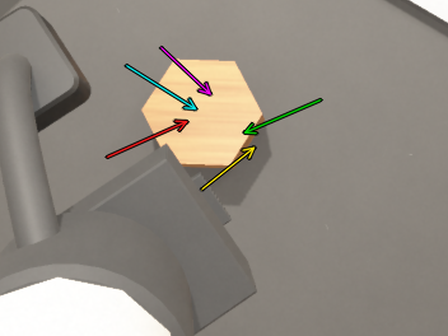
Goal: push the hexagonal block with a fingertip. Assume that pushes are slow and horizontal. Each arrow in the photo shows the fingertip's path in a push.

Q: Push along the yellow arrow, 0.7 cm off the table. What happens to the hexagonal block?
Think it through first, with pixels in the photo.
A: The push goes from (202, 189) to (253, 147).
In the photo, it goes mostly right.
The center of mass is at (204, 114).
The push's line passes below the center of mass.
Pushing right, below the center of mass, turns it counterclockwise.
Answer: It slides, and turns counterclockwise by about 20° (seen from above).
